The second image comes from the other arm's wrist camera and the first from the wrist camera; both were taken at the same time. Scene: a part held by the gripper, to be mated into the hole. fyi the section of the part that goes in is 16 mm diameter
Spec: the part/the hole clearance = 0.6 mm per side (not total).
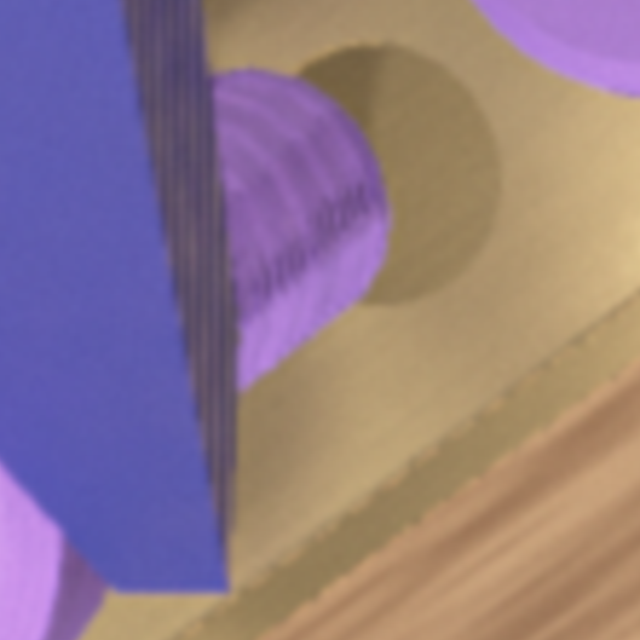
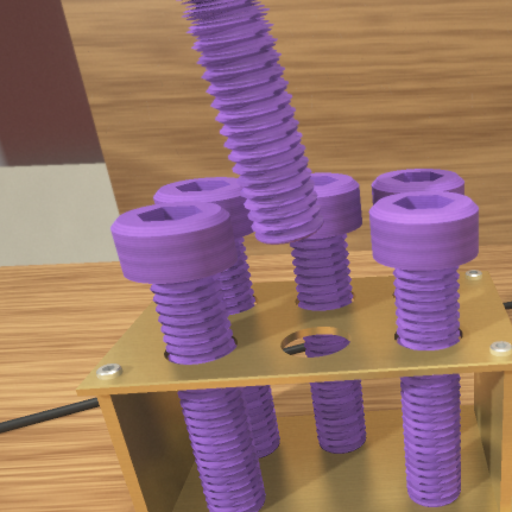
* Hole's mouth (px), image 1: (374, 174)
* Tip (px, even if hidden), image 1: (262, 201)
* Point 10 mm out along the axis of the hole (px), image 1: (342, 169)
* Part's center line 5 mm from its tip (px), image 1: (241, 213)
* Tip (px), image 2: (290, 230)
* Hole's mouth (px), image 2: (316, 341)
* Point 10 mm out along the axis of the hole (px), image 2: (311, 304)
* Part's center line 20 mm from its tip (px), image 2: (263, 139)
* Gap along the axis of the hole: 28.6 mm
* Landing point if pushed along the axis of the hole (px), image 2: (306, 344)
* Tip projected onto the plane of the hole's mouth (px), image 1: (361, 211)
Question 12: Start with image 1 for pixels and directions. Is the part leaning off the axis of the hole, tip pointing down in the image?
No
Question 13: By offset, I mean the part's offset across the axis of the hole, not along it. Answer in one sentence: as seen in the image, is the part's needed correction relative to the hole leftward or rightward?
Its needed correction is rightward.
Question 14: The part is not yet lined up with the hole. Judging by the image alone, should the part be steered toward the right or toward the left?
Toward the right
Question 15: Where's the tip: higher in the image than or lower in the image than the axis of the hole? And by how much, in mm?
2.4 mm lower
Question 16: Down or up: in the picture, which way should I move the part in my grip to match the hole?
up
